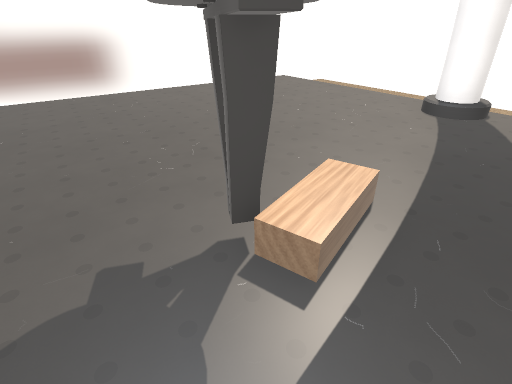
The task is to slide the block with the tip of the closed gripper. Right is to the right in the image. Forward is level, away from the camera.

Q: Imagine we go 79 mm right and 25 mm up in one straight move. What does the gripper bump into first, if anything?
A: The block
